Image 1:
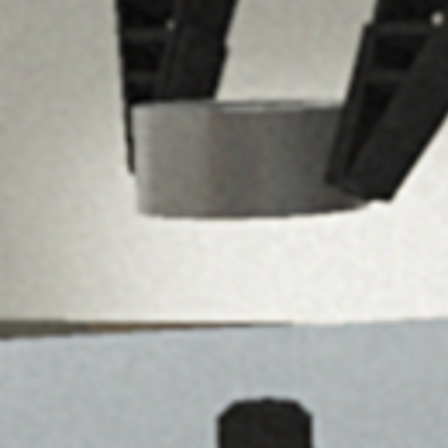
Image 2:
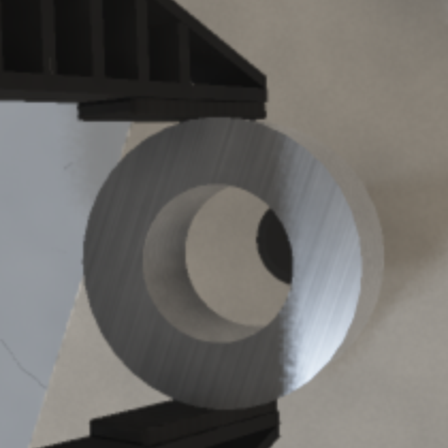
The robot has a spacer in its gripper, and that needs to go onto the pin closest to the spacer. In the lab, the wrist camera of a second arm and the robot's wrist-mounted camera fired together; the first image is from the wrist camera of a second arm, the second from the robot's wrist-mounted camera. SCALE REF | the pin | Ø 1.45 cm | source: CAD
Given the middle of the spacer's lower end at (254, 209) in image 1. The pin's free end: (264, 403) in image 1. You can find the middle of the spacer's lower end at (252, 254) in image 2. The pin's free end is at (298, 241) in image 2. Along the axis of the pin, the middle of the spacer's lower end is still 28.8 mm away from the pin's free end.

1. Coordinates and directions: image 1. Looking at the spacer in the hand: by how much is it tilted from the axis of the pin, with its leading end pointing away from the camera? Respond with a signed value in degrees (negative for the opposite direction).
0

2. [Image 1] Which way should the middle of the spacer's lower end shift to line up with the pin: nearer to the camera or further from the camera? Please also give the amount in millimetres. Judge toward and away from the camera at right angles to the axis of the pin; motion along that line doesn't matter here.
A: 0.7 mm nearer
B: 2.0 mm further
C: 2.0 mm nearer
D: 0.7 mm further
D

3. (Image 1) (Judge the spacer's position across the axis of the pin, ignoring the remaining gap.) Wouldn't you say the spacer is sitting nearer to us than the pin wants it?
Yes

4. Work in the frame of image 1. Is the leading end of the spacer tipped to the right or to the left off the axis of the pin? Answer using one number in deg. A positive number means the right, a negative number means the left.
0

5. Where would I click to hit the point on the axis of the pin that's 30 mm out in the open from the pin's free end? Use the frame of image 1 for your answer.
(259, 201)

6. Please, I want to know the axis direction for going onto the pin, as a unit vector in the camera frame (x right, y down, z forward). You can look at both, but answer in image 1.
[0.03, 0.99, 0.12]

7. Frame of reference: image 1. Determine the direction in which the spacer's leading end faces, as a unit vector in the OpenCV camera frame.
[0.03, 0.99, 0.12]

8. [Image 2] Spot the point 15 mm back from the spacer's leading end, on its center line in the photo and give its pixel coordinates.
(217, 263)

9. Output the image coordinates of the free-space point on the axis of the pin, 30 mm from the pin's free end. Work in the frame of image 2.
(242, 254)

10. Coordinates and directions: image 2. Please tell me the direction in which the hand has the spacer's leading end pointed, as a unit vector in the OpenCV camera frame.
[0.33, -0.02, 0.94]

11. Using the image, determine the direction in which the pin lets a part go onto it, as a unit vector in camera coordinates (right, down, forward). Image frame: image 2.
[0.33, -0.02, 0.94]

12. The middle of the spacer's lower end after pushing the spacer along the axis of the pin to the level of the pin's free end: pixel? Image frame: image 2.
(304, 241)

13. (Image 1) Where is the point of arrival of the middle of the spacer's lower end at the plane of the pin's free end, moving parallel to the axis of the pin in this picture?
(258, 404)

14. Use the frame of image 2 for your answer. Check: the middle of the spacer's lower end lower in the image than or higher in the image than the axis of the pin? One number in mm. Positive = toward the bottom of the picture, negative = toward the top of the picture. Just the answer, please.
0.1
